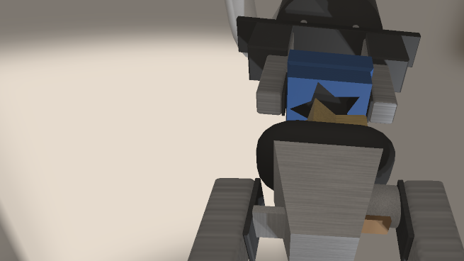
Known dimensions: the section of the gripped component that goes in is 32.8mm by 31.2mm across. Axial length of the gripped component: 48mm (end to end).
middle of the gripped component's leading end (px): (325, 131)
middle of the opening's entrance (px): (326, 111)
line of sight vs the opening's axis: 40 deg
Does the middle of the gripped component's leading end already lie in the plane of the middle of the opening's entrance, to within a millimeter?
no
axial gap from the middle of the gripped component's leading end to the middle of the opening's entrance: 32.5 mm
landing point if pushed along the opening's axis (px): (327, 82)
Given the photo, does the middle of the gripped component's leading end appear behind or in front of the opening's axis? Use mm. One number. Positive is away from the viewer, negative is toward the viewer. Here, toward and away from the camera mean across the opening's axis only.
-17.2
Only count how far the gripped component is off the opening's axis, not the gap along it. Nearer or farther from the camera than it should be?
nearer
